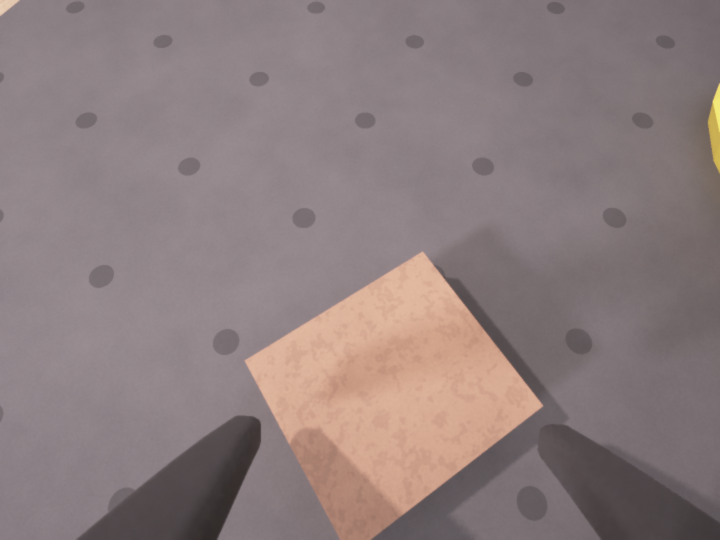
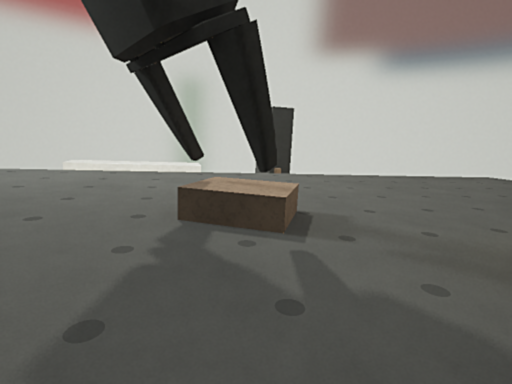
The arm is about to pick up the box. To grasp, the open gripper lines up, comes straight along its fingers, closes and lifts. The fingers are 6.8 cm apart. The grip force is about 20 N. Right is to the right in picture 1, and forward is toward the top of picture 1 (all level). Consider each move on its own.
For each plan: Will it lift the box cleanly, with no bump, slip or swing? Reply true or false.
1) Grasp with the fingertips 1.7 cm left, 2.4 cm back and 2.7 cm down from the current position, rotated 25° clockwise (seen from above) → false
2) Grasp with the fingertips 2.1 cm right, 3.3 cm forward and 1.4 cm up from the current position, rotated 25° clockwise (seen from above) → false
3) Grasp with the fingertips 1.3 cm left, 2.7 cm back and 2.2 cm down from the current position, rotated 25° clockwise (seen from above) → false
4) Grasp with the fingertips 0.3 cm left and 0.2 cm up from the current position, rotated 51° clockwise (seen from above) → false
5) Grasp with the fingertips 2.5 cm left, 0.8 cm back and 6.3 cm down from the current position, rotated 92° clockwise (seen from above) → false
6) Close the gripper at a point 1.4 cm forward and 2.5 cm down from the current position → false
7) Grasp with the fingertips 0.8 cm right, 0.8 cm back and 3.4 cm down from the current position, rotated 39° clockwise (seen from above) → false
